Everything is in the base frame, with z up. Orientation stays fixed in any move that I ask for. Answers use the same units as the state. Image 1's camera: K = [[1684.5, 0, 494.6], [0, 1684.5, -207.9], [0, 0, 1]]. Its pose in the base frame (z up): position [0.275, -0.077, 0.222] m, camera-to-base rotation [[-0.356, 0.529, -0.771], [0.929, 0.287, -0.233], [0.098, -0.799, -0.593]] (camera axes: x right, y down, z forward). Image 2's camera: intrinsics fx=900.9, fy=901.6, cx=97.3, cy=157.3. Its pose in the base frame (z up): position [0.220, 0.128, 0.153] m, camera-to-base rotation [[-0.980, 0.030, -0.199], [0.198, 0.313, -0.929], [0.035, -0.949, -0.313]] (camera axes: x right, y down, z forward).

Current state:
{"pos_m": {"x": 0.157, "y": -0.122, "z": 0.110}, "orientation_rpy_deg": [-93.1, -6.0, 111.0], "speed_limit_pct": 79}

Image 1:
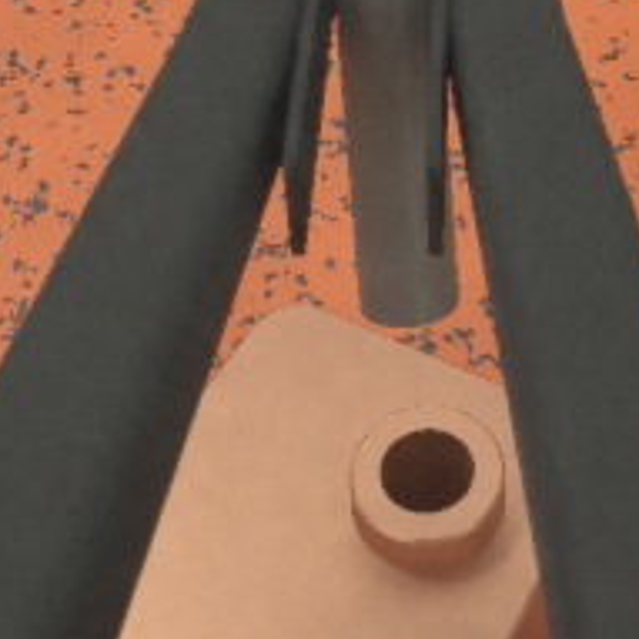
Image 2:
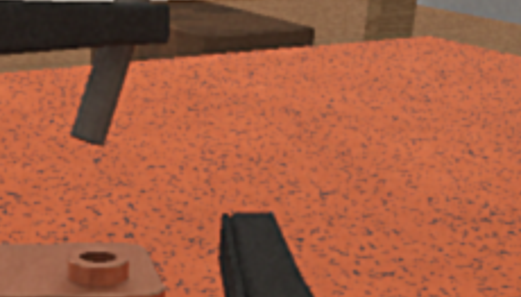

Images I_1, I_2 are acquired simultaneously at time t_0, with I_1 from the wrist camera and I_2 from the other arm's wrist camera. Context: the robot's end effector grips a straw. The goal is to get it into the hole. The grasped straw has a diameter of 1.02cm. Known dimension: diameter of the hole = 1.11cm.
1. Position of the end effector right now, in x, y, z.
{"x": 0.157, "y": -0.122, "z": 0.110}
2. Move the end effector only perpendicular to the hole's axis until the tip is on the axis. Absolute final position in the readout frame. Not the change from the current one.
{"x": 0.153, "y": -0.123, "z": 0.110}
